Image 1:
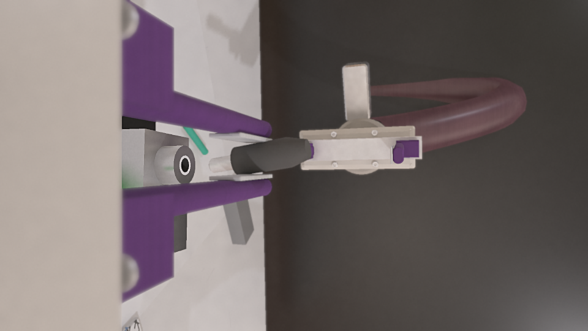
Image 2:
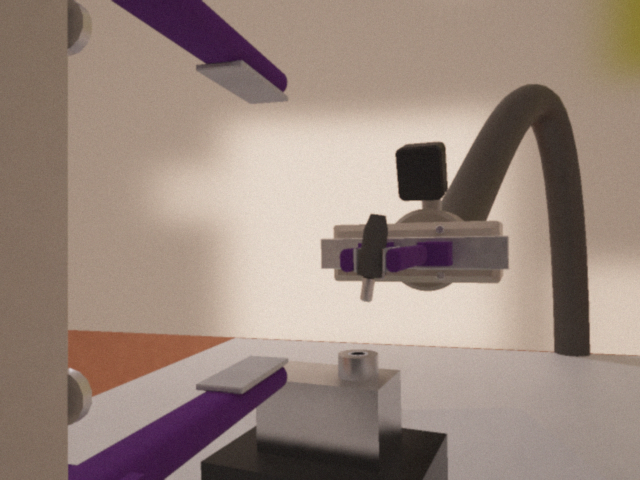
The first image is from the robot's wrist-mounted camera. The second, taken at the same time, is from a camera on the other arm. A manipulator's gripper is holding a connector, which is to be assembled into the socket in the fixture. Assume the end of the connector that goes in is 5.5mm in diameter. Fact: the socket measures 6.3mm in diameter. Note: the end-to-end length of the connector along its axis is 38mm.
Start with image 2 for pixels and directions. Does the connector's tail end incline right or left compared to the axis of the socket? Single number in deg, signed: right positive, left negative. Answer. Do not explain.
9
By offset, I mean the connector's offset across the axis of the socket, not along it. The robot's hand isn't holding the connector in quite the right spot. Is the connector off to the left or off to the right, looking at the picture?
It's off to the right.
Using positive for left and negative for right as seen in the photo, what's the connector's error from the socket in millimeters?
-4 mm
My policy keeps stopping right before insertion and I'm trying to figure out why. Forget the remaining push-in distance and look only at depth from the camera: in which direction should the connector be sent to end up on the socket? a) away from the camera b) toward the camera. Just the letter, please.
b
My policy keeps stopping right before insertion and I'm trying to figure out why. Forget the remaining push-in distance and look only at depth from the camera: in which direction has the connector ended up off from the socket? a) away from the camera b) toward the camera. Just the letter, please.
a
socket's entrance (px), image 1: (185, 165)
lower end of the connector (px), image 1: (211, 166)
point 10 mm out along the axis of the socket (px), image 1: (206, 165)
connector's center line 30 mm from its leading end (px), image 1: (286, 152)
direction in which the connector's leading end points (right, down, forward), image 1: [-0.94, 0.15, 0.32]
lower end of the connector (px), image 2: (365, 301)
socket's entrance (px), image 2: (358, 353)
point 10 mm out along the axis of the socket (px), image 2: (357, 329)
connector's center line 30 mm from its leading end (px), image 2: (375, 233)
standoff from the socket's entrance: 20 mm
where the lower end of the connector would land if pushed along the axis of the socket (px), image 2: (366, 346)
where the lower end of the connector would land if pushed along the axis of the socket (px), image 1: (165, 166)
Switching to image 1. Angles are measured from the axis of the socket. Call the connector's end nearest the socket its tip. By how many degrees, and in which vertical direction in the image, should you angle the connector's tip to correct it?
9° up
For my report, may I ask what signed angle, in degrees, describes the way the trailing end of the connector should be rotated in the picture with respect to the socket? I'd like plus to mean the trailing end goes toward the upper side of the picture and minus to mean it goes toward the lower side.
-9°
